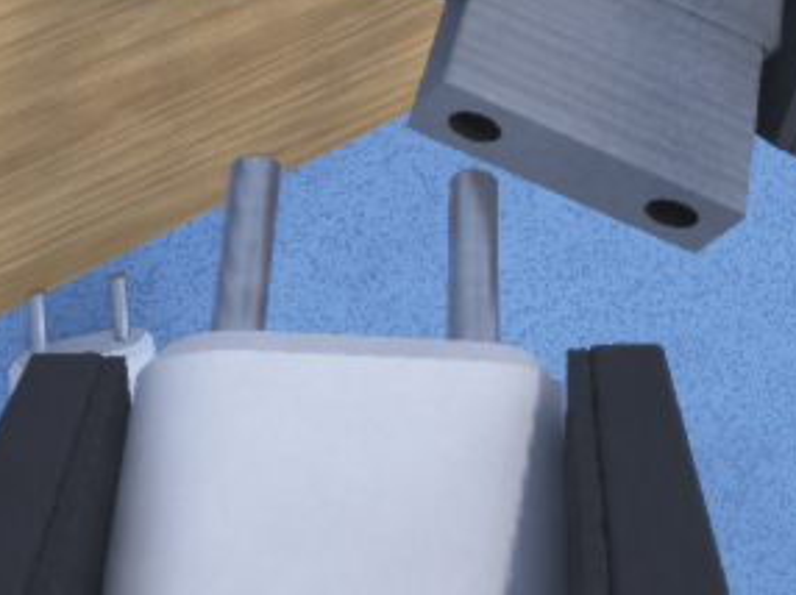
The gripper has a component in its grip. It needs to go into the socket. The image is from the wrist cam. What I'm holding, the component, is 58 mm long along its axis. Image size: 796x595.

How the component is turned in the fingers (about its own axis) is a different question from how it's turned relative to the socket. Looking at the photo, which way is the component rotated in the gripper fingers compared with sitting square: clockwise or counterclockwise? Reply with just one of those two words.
clockwise

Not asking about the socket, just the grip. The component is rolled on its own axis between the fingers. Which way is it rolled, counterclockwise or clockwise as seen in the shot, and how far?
Clockwise, 12°

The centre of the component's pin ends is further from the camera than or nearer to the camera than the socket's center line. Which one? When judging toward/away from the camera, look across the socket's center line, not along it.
further

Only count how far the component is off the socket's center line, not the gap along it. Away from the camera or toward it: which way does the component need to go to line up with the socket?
toward

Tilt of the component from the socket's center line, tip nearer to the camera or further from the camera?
nearer

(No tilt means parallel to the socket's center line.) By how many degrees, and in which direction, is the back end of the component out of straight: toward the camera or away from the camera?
4°, away from the camera

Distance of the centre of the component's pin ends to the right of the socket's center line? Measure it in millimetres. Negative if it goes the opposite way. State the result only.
-17

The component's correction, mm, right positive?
17 mm

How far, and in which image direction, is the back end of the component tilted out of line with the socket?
15° to the right

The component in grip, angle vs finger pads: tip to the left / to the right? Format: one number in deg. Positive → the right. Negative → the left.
0

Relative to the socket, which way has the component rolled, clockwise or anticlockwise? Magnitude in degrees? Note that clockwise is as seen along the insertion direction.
10° anticlockwise

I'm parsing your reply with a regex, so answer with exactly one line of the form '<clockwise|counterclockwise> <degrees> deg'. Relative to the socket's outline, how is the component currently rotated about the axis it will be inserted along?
counterclockwise 10 deg
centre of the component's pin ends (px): [366, 168]
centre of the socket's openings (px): [573, 170]
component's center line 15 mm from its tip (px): [355, 356]
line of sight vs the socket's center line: 63°
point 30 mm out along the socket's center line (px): [490, 571]
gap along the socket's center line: 3 mm
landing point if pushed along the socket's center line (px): [377, 136]
